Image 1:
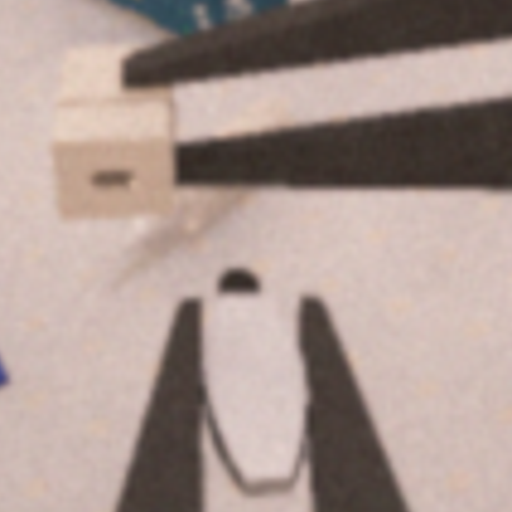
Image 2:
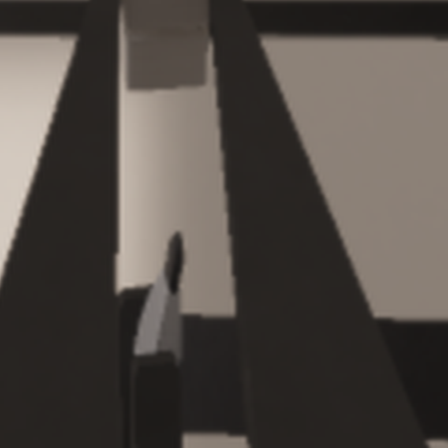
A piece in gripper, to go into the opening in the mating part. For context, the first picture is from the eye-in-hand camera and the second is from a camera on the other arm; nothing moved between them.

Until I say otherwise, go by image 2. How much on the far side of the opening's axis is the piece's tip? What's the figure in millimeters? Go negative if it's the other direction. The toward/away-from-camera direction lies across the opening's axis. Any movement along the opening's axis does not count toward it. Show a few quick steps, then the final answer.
Image 2: leading end at (179, 237), opening at (159, 56)
Image 1: leading end at (237, 271), opening at (113, 179)
Let g be the gap along the axis, d the offset away from image 2's camera, and s the offset to the right in image 2
s ≈ 2.8 mm
In image 2 it looks 21.8 mm out along the axis: 0.78 g - 0.62 d + 0.01 s = 21.8
In image 1 it looks 13.2 mm across the axis (right is positive): -0.96 d + 0.29 s = 13.2
Solving: g = 17.7 mm, d = -12.9 mm
Answer: -12.9
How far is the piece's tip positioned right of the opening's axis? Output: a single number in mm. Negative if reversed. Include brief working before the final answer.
Leading end at (179, 237), opening at (159, 56)
Gap along the axis ≈ 17.6 mm
Pushed straight in, it lands at (181, 126)
Its miss has a component of 23.0 px right
Scale that way ≈ 8.26 px/mm
Offset = 23.0 / 8.26 = 2.8 mm
Answer: 2.8
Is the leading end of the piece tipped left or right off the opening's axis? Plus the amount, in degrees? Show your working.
Leading end at (179, 237)
10 mm back along its center line: (168, 297)
If it were straight, that would be at (177, 294)
The difference has a component of 9.7 px left
At about 7.91 px/mm, that's 9.7 / 7.91 = 1.2 mm
Its tail end leans asin(1.2 / 10) = 7° that way, so its leading end points right
Answer: Right, 7 degrees
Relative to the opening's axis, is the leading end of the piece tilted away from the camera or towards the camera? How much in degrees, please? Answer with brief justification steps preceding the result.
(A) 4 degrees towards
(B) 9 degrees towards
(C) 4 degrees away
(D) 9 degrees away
Leading end at (179, 237)
10 mm back along its center line: (168, 297)
If it were straight, that would be at (177, 294)
The difference has a component of 4.2 px towards the camera
At about 6.32 px/mm, that's 4.2 / 6.32 = 0.7 mm
Its tail end leans asin(0.7 / 10) = 4° that way, so its leading end points away from the camera
Answer: C
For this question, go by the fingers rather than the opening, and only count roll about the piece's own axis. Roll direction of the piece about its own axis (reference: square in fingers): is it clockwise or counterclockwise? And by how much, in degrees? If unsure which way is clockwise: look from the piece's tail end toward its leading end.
Can't tell exactly from this view: probably between 26 degrees clockwise and 4 degrees counterclockwise. I'd look again from closer, or from another side.
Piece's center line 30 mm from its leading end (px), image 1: (260, 432)
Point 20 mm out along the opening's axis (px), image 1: (104, 284)
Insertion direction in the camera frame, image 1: [-0.03, -0.48, 0.88]
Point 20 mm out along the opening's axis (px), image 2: (158, 175)
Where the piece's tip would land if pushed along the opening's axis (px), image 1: (233, 180)
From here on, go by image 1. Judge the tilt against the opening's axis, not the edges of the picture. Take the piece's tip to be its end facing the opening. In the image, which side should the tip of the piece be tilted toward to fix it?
Right
